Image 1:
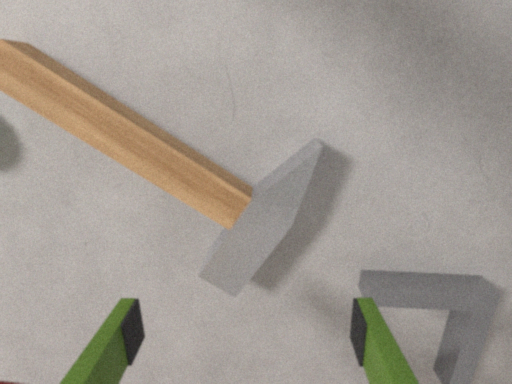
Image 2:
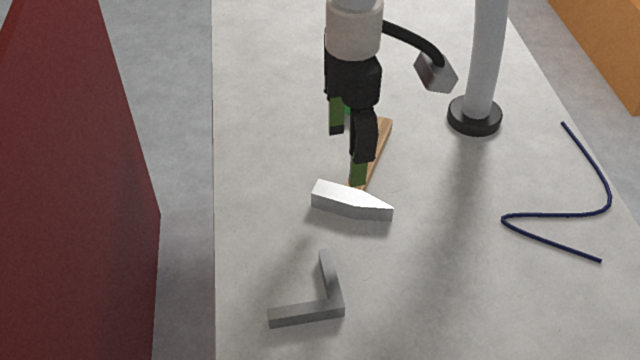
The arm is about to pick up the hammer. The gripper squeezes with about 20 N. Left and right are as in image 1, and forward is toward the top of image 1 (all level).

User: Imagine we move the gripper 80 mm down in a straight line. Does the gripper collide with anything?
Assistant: No
